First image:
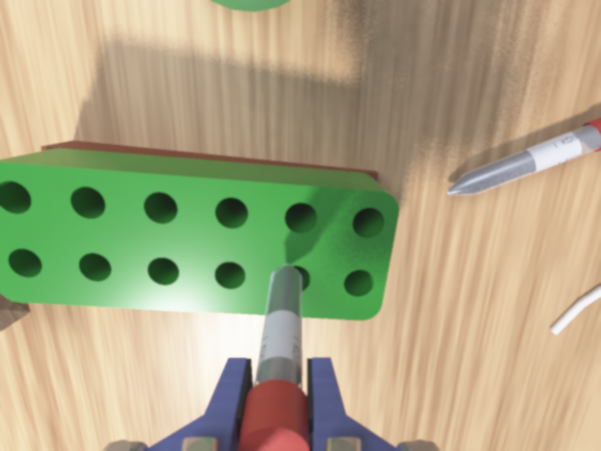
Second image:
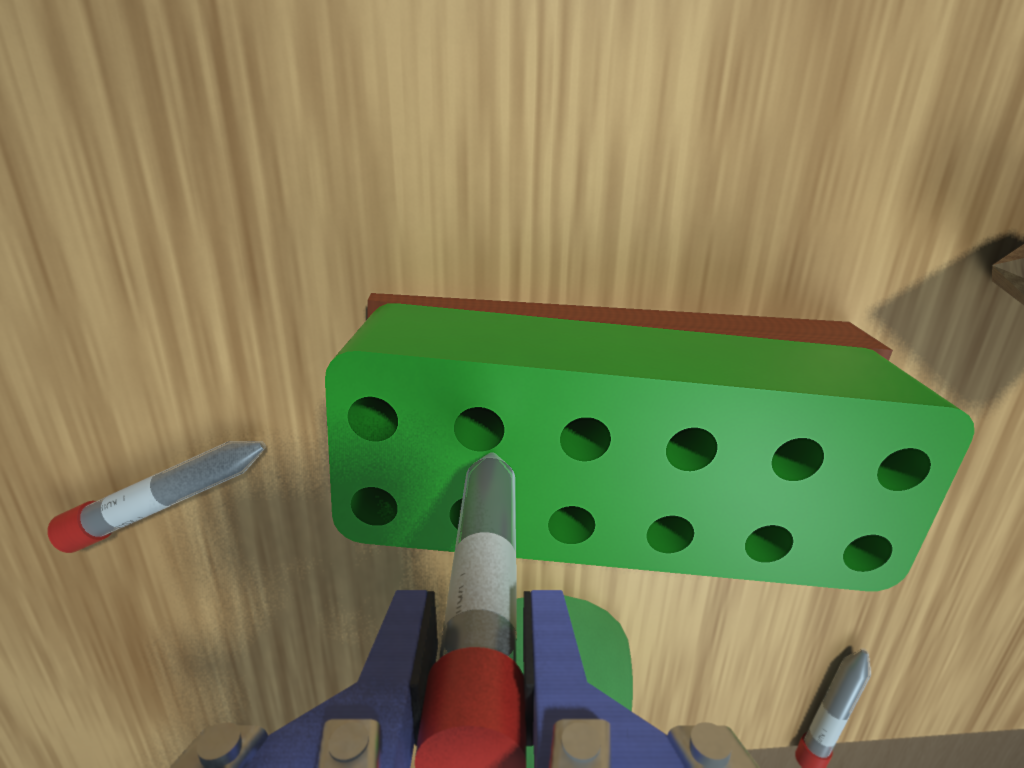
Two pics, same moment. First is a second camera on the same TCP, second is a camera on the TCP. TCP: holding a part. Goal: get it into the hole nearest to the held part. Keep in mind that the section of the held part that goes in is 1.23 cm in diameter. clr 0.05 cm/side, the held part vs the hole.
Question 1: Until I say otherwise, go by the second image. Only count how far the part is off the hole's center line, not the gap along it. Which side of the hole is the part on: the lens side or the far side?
the far side
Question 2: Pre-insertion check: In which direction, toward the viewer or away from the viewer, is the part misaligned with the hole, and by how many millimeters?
Away from the viewer, 7 mm
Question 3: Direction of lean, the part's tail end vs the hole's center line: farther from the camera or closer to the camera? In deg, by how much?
3 degrees closer
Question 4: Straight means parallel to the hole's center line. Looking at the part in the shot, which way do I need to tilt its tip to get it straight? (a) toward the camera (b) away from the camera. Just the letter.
a
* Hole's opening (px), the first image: (295, 279)
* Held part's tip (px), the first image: (287, 266)
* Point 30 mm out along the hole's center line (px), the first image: (297, 319)
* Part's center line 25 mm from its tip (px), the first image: (284, 299)
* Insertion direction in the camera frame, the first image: [-0.04, -0.33, 0.94]
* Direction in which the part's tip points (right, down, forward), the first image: [0.00, -0.37, 0.93]
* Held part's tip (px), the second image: (491, 457)
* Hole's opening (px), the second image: (479, 429)
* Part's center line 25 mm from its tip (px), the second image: (488, 513)
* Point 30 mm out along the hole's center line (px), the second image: (466, 498)
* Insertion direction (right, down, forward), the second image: [0.04, -0.41, 0.91]
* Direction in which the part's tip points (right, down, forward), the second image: [0.00, -0.37, 0.93]
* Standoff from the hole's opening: 2 mm
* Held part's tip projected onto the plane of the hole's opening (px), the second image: (492, 453)
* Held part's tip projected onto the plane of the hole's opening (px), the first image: (287, 264)
